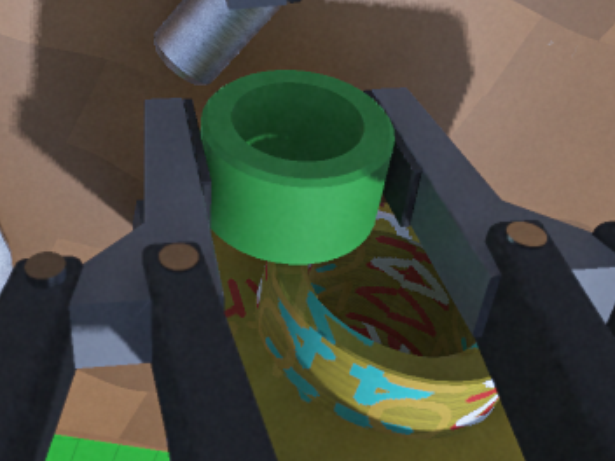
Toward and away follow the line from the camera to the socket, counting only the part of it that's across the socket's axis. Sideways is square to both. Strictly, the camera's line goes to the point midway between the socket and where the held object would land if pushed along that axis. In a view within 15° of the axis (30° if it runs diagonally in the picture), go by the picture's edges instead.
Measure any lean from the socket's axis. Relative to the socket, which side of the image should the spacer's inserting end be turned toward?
Left
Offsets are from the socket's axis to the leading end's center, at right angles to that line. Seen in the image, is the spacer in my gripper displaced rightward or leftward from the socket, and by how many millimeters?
Leftward, 21.0 mm
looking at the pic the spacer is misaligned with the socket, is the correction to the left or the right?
to the right
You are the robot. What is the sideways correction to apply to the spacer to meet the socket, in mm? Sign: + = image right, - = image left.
+21.0 mm
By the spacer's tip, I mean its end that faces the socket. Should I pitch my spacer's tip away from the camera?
No.
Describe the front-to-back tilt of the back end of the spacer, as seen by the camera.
Leaning toward the camera
